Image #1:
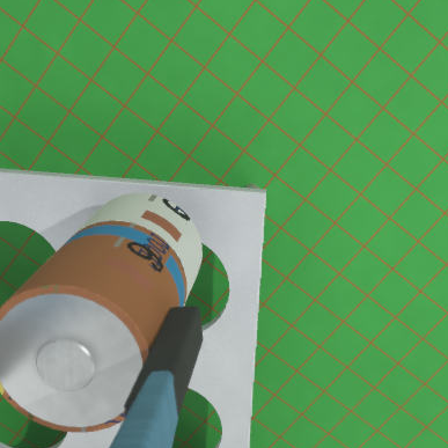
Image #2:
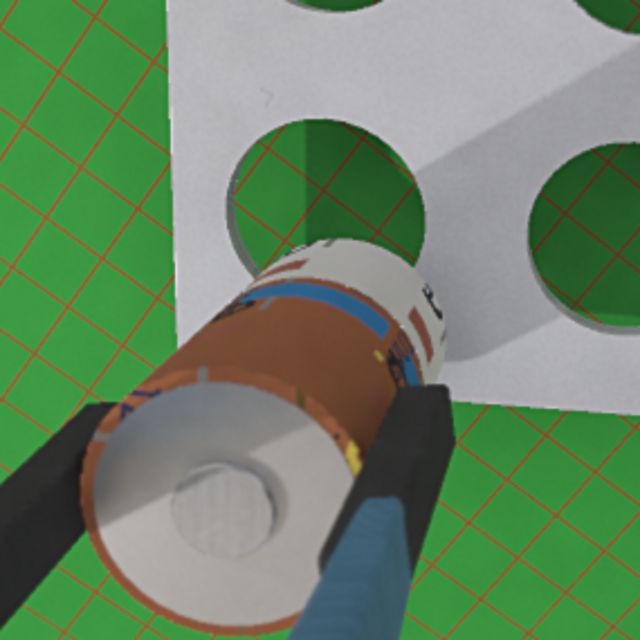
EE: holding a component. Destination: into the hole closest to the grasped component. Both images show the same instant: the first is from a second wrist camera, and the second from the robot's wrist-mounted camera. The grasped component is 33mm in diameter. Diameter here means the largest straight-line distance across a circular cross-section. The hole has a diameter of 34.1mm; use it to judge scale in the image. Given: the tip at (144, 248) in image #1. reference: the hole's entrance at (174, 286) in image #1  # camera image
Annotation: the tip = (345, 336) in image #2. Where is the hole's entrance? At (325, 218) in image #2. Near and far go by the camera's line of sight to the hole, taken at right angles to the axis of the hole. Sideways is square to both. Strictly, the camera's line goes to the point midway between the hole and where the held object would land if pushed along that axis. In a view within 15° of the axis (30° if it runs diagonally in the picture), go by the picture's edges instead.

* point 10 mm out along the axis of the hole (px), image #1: (167, 300)
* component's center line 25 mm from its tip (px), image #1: (119, 285)
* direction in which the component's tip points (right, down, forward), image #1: [0.05, -0.34, 0.94]
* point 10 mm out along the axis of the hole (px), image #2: (310, 233)
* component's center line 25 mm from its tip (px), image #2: (306, 391)
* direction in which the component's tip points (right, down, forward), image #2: [0.01, -0.25, 0.97]
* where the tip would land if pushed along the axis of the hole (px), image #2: (361, 311)
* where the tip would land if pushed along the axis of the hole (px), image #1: (154, 235)
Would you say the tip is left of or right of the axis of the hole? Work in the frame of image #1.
left
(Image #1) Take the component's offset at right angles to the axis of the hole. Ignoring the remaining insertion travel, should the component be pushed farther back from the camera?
Yes.
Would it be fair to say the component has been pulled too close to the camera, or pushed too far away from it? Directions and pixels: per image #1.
pulled
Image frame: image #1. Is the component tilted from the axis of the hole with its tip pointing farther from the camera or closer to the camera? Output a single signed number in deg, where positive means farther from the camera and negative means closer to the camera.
-2
